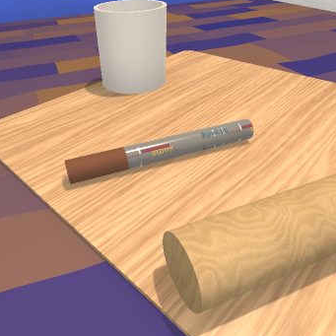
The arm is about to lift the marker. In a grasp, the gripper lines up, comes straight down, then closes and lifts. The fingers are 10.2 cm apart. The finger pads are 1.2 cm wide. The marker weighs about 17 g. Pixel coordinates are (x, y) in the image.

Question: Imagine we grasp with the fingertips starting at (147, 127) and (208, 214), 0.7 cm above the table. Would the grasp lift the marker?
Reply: Yes
